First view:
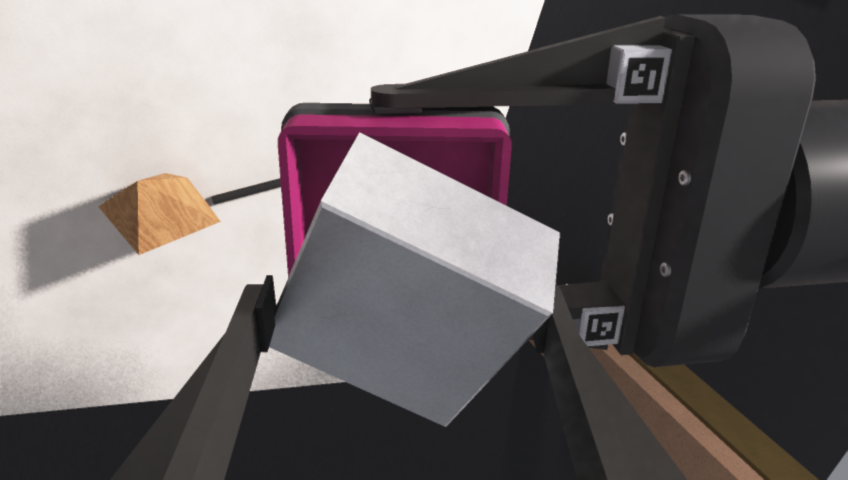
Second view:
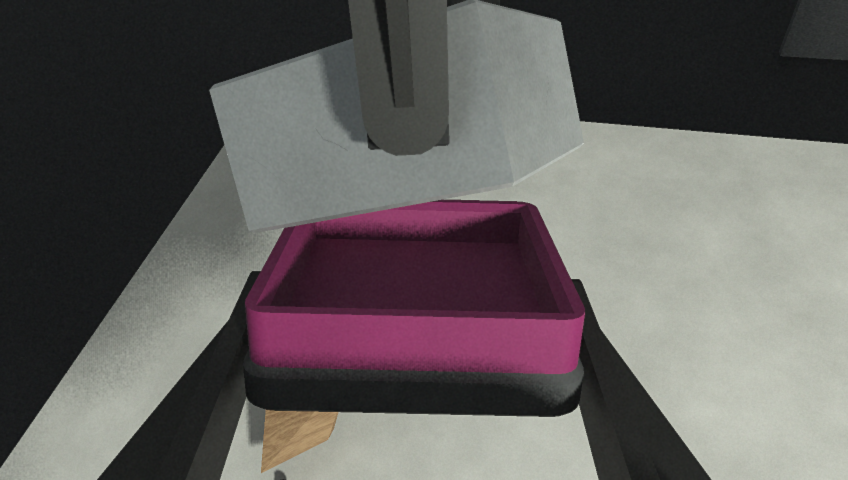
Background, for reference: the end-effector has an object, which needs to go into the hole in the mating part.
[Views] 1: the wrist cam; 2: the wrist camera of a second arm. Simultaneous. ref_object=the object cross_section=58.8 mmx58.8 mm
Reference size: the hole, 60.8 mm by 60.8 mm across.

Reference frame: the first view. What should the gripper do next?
Tilt the object's back end 13 degrees right and 15 degrees toward the camera, pivoting on its leading end. Twist it 24 degrees counterclockwise, as seen from its back end. Move the object 7.2 mm left and 2.9 mm away from the camera. Then guide it straight in.
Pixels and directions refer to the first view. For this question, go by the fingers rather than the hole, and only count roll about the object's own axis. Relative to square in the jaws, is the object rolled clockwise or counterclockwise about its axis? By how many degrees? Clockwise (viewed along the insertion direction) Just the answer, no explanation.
22 degrees clockwise
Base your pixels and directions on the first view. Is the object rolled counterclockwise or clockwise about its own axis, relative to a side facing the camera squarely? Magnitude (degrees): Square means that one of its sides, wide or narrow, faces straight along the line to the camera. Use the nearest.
10 degrees clockwise
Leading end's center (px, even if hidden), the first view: [418, 251]
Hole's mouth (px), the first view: [394, 234]
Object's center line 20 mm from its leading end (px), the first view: [402, 300]
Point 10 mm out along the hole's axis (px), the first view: [394, 248]
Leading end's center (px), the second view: [431, 186]
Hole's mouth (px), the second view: [417, 245]
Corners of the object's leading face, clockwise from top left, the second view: [255, 233], [384, 186], [580, 147], [511, 187]
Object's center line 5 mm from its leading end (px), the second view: [426, 165]
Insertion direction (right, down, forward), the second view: [-0.03, 0.92, 0.38]
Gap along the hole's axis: 18.0 mm
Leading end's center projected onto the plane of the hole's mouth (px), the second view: [428, 257]
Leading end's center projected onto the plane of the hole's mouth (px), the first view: [417, 226]
